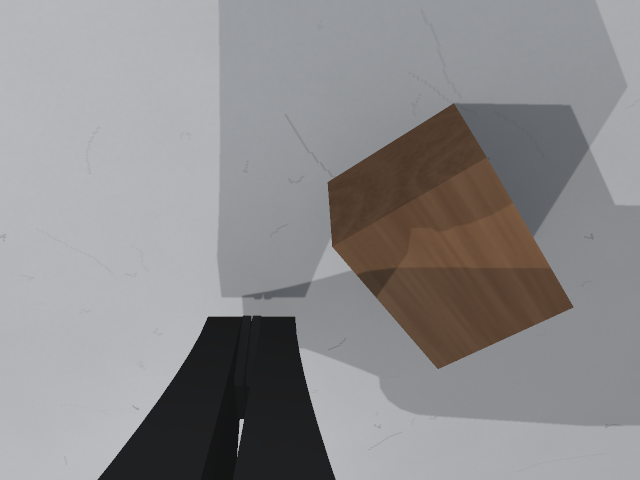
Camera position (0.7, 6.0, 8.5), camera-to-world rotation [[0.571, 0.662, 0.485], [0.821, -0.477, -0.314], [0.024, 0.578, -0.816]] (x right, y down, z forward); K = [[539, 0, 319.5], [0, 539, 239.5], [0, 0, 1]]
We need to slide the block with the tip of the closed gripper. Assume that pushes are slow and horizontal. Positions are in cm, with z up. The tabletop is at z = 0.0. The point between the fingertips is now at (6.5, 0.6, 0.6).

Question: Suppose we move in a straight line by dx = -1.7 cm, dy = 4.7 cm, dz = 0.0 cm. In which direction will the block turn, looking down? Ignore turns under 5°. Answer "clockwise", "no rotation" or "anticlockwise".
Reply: clockwise

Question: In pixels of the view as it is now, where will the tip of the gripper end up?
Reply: (417, 147)
